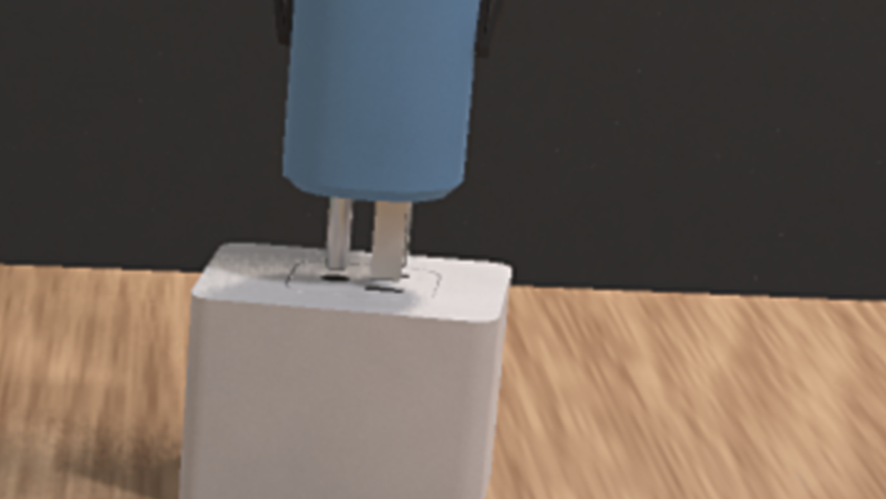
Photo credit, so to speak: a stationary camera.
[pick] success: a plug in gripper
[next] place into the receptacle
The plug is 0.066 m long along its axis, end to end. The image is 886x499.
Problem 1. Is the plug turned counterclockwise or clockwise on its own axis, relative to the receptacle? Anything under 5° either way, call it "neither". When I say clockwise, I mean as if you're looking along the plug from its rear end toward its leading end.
neither

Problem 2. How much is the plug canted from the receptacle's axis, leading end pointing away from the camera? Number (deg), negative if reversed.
0
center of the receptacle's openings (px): [363, 280]
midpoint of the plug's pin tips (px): [364, 271]
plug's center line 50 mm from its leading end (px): [383, 33]
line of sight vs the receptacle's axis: 76°
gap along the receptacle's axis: 2.0 mm
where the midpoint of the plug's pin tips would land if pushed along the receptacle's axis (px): [363, 280]
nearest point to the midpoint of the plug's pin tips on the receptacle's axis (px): [364, 271]
